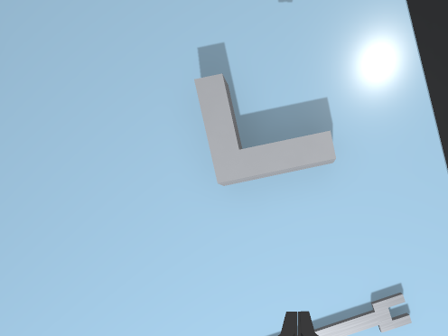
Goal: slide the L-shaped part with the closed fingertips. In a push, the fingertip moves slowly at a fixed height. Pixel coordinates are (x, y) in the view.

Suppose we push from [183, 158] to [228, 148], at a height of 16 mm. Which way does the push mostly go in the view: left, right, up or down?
right

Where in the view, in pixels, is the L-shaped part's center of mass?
[253, 143]

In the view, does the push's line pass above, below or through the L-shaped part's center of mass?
Through it

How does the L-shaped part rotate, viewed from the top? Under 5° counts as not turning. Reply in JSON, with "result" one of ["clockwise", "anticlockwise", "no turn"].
{"result": "no turn"}
